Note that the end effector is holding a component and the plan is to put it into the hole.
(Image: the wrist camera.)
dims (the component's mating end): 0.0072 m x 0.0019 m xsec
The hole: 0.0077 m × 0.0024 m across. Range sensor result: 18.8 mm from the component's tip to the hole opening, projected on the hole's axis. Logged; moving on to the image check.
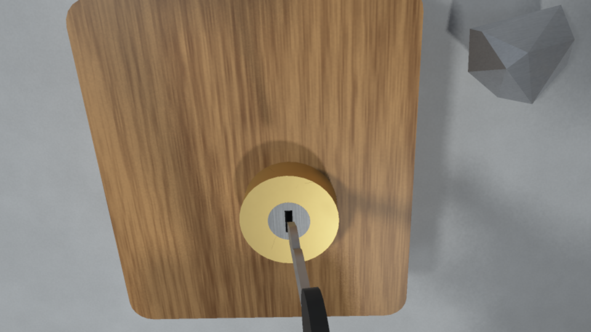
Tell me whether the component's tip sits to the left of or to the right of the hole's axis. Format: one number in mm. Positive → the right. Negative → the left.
0.7
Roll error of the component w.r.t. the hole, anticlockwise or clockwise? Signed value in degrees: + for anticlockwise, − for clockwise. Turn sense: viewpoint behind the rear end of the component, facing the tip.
0
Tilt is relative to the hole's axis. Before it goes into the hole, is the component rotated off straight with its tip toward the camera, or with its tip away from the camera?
It's rotated with its tip away from the camera.
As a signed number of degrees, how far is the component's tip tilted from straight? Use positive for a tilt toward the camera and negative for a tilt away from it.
-2°
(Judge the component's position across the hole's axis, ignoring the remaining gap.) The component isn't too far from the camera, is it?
No, it isn't.
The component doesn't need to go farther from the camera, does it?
Yes, it does.
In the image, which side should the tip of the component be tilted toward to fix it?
Right
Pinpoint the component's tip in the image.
[291, 225]
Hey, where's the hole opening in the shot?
[289, 221]
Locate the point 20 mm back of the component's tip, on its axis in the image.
[300, 268]
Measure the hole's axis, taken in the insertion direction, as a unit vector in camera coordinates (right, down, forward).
[0.03, -0.39, 0.92]
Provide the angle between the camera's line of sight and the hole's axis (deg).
30 degrees
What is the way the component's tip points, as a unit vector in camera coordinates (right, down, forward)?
[-0.11, -0.36, 0.92]
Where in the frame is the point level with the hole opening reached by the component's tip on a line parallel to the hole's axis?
[293, 194]
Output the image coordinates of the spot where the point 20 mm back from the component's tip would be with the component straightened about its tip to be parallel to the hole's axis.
[287, 270]
